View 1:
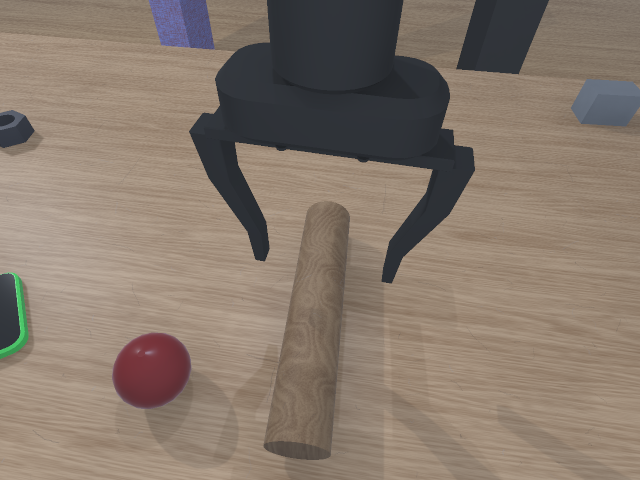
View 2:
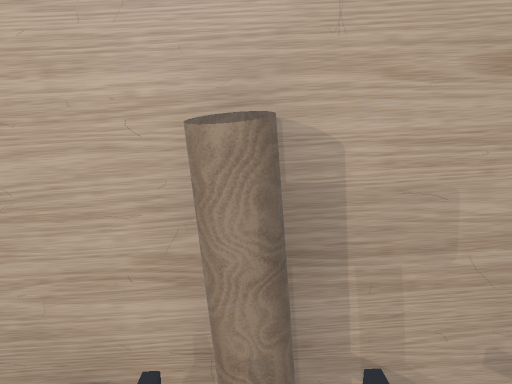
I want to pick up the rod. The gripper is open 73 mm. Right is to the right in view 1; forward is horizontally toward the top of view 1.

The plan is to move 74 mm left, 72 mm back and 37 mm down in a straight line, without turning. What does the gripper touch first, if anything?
The ball
